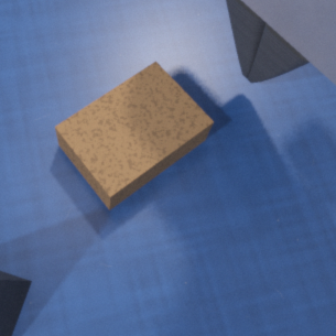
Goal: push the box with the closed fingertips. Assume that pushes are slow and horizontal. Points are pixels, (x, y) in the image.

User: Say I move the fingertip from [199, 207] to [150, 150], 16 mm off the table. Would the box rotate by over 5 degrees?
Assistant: No.
